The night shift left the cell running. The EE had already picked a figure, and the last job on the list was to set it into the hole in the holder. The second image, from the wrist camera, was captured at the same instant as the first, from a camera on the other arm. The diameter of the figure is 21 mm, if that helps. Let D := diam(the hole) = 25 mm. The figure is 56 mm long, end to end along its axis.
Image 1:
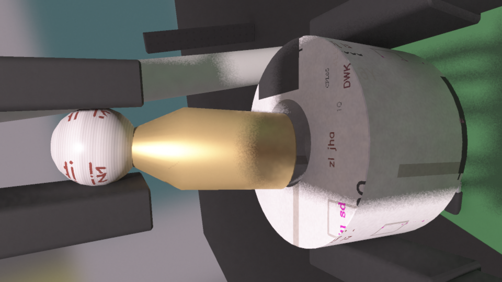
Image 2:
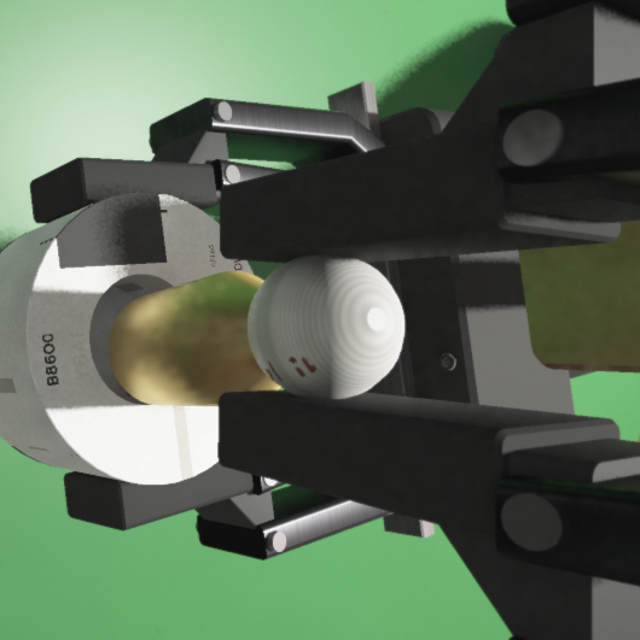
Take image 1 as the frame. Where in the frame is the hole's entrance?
(284,143)

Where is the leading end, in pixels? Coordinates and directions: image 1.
(281,151)

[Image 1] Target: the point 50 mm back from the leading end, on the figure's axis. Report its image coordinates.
(83,145)

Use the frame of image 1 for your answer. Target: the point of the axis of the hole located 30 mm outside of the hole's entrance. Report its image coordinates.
(179,143)

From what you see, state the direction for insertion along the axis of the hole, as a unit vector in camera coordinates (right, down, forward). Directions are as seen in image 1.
[0.91, 0.00, 0.43]

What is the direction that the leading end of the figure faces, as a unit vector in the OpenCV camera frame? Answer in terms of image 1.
[0.96, 0.04, 0.27]

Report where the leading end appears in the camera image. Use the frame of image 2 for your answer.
(158,349)

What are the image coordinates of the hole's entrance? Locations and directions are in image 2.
(146,339)

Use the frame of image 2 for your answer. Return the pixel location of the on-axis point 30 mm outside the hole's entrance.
(257,327)

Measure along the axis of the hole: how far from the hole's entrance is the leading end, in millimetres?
1.8 mm

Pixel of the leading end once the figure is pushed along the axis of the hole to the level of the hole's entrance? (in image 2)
(153,349)

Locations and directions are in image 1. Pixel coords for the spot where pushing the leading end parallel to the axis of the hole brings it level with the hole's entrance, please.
(287,151)

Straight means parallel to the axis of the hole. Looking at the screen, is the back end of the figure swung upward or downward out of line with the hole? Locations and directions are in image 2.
upward

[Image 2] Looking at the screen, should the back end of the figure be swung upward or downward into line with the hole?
downward

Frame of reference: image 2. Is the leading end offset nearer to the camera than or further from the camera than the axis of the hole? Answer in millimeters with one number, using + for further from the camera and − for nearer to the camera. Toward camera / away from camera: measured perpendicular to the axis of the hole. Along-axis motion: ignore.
1.4

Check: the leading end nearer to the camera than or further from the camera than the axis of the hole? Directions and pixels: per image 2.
Further

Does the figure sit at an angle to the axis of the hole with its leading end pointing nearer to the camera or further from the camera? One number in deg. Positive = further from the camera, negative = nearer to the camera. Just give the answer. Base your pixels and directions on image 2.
9

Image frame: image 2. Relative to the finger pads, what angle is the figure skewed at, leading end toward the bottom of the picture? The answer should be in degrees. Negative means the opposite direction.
6

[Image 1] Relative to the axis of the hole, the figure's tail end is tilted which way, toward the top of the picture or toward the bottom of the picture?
Up

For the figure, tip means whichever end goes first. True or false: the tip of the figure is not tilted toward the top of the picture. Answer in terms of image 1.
True
